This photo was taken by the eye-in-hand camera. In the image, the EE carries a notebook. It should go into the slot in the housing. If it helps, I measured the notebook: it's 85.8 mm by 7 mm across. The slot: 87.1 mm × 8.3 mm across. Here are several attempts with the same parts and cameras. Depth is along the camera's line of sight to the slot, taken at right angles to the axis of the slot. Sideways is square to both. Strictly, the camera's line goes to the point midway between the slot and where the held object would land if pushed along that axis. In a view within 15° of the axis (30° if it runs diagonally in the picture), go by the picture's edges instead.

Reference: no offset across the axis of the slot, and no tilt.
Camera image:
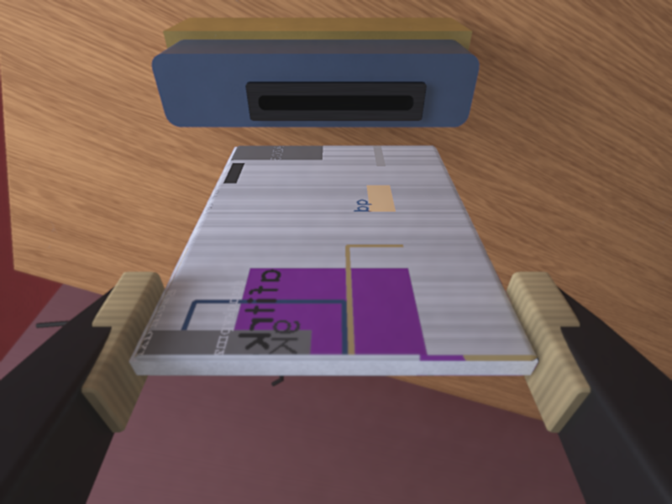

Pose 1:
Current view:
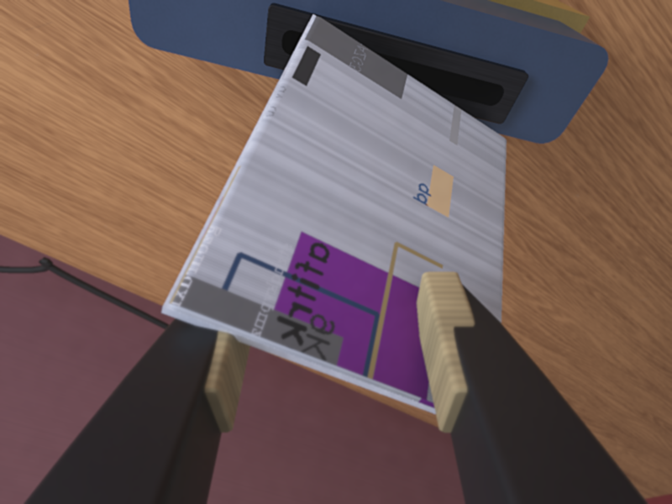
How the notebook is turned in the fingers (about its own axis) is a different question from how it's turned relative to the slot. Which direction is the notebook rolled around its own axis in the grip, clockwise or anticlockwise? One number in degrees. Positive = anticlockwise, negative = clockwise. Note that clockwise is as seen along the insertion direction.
-26.2

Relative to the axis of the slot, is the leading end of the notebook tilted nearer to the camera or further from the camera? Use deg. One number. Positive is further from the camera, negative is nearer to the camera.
-11.3

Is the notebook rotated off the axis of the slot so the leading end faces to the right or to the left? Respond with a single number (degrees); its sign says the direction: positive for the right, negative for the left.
16.4

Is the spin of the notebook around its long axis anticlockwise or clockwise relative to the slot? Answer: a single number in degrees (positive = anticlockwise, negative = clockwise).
-15.9

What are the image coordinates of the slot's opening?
(395, 69)

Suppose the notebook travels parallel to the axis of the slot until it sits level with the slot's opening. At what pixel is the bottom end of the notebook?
(411, 79)

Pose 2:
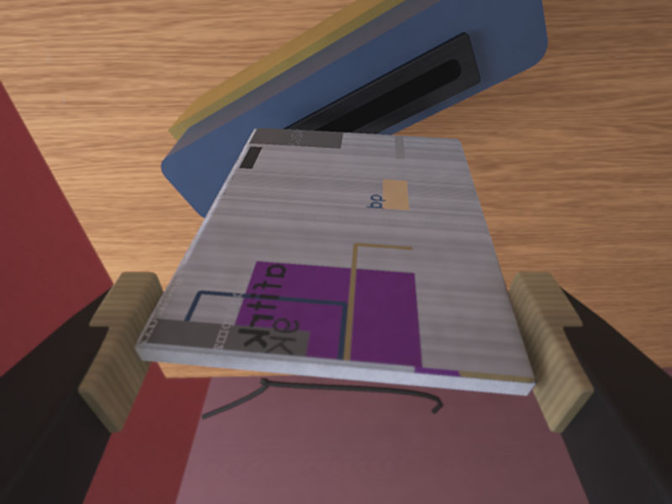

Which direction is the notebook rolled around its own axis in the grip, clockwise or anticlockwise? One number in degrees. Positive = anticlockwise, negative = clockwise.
-0.9

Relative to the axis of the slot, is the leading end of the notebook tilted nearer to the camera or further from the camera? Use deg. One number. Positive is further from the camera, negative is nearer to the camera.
-2.8

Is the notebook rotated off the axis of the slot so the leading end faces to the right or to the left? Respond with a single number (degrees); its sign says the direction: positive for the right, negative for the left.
5.8

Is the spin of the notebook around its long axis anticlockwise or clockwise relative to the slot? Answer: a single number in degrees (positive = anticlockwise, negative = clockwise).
-28.7

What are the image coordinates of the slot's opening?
(362, 116)

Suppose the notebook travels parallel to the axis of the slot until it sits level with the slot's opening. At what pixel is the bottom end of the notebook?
(355, 128)

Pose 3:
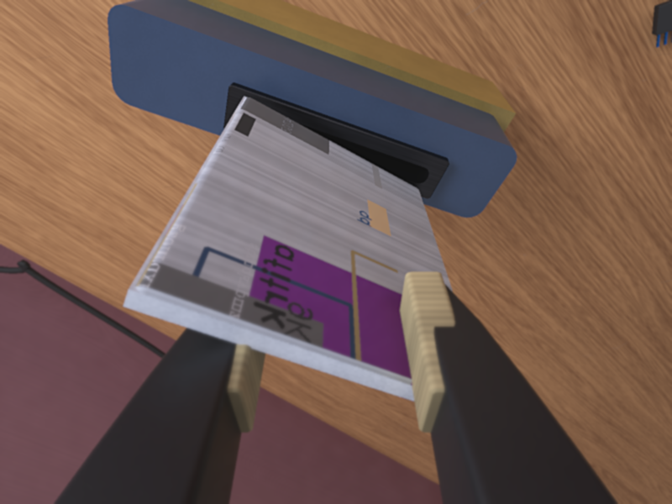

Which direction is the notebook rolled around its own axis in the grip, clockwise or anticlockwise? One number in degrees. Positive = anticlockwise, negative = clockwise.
-29.7

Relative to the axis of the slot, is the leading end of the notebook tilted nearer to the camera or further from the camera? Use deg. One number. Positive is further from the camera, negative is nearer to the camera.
1.8

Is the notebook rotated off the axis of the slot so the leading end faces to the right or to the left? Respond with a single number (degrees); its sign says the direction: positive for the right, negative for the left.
-5.5

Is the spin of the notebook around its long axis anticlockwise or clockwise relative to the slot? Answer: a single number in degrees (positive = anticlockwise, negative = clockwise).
-12.0

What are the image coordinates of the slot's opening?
(336, 146)

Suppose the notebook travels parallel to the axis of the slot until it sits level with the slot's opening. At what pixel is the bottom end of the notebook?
(337, 146)

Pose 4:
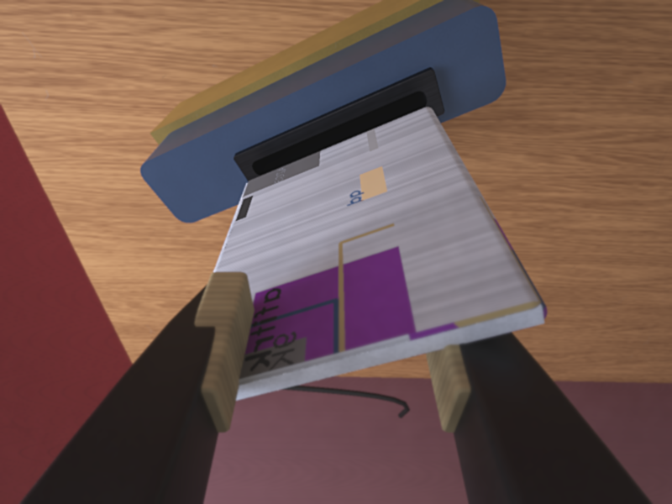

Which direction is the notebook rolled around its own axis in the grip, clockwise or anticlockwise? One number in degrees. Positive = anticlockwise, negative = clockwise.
23.6

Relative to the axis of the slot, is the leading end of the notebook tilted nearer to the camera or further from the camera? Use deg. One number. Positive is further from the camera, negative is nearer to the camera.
0.0

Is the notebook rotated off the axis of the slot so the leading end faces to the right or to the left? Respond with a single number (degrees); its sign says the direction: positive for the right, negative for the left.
0.1

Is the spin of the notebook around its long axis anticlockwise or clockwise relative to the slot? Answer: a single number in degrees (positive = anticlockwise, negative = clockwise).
0.0

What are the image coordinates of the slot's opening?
(334, 136)

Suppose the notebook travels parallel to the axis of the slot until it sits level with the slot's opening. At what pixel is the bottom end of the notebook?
(335, 136)

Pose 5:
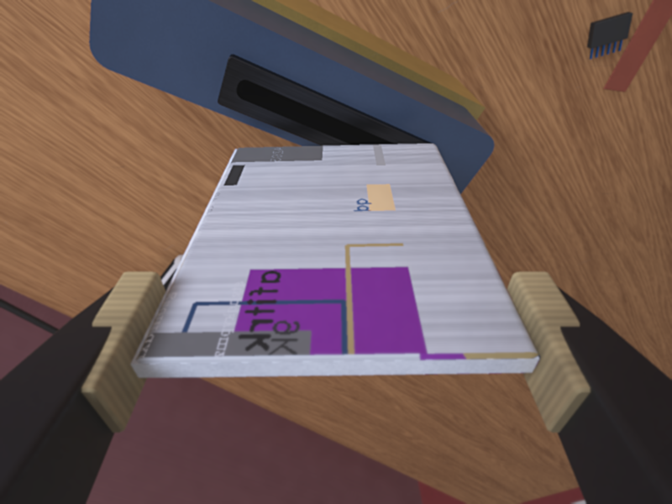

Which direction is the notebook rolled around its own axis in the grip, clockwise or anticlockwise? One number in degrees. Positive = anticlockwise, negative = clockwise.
1.3

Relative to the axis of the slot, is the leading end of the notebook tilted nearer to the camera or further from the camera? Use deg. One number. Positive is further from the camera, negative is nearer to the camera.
1.7

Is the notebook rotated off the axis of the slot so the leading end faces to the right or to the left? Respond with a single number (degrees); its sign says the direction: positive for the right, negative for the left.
3.0

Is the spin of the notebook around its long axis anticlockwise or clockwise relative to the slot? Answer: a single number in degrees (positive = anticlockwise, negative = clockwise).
25.9

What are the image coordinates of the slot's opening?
(333, 127)

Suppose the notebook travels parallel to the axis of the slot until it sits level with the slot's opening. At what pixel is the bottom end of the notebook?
(334, 139)

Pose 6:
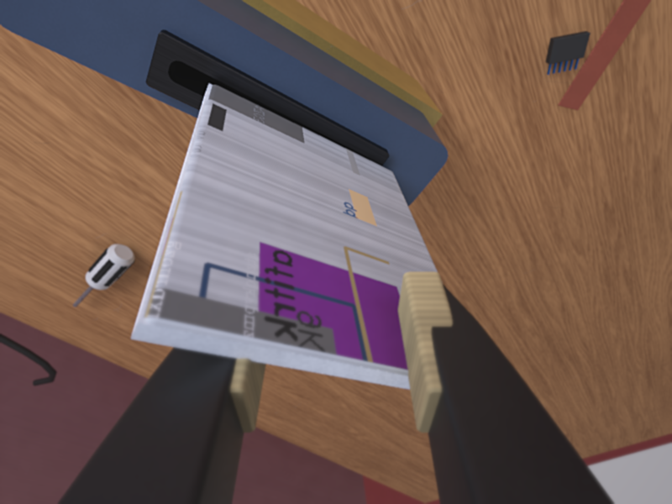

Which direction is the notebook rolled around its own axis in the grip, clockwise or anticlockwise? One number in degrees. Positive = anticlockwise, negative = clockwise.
-30.9

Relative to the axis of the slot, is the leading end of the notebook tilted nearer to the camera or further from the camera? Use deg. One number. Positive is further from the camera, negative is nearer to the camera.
-1.0

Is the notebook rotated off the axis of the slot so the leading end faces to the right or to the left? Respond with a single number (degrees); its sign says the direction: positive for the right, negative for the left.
-2.0

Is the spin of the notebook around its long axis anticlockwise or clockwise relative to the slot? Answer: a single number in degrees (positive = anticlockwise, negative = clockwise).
0.1

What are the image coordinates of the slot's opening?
(279, 123)

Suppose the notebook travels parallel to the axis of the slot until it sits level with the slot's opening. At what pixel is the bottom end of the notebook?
(309, 136)

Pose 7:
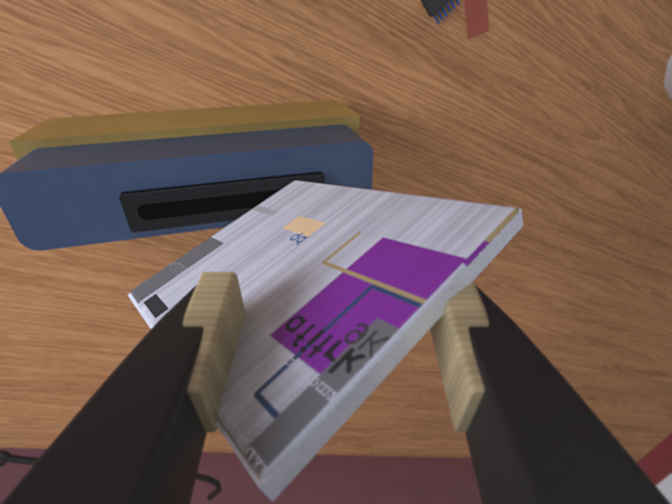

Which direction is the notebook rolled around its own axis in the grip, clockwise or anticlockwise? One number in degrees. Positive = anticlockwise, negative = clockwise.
26.8

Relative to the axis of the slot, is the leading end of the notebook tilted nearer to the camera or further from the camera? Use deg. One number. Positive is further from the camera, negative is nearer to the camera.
16.6

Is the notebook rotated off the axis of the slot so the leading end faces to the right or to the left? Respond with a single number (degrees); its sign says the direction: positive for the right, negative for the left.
-22.4

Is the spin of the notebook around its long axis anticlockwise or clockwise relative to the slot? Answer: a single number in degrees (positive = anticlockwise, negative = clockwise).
18.5

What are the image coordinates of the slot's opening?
(230, 202)

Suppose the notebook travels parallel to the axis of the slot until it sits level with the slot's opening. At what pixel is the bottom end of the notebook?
(224, 201)
